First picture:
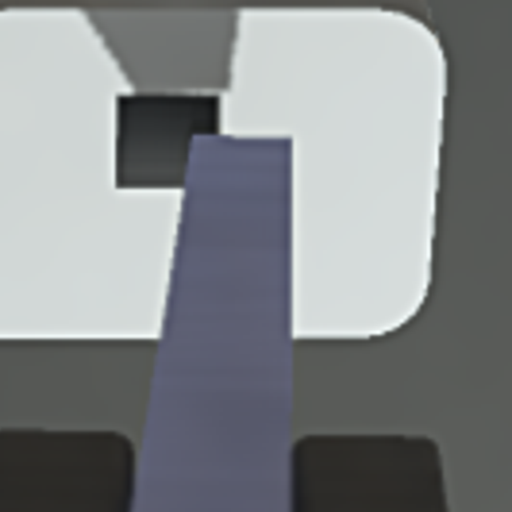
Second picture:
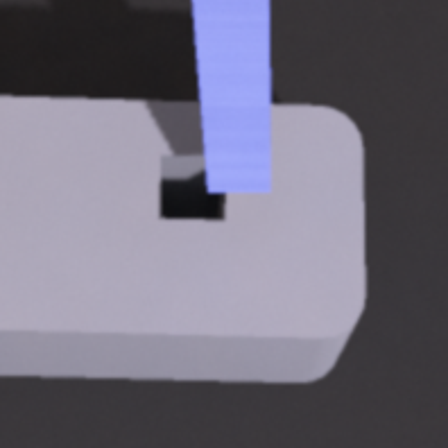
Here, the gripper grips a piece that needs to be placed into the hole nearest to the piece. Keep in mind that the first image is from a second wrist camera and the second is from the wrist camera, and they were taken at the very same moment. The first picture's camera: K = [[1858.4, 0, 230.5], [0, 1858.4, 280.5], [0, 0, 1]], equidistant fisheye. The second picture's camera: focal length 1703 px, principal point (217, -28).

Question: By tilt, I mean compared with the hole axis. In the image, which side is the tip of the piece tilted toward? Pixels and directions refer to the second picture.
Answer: Right
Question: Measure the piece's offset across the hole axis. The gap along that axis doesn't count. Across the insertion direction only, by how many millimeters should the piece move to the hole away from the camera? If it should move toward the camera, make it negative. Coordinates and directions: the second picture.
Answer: -1.2 mm
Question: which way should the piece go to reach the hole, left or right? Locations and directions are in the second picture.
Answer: left
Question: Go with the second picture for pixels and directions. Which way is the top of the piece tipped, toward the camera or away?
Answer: away
